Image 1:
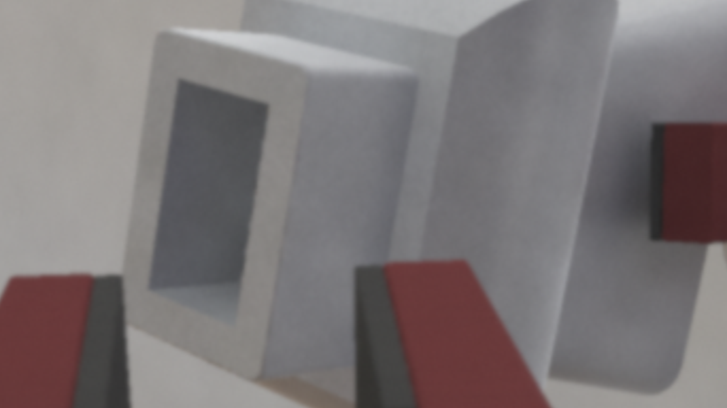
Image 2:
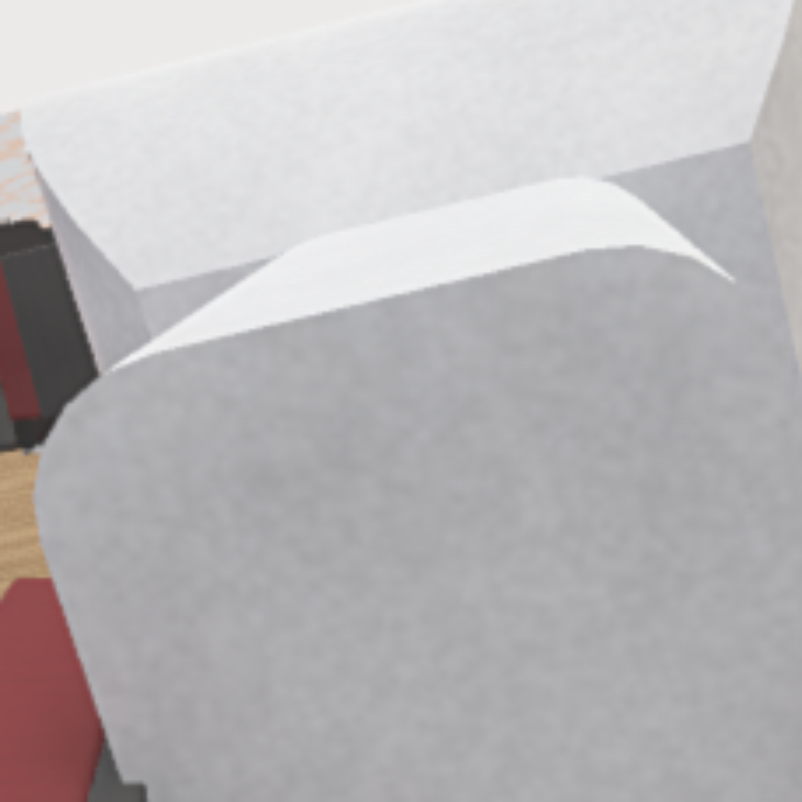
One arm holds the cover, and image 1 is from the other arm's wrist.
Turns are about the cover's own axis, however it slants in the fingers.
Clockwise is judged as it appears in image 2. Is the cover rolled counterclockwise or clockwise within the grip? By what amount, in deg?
Counterclockwise, 12°
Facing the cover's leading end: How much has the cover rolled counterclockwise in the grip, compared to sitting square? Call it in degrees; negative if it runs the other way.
-12
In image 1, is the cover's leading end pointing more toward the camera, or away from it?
Toward
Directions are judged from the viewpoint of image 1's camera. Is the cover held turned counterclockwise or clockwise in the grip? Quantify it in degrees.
Clockwise, 12°
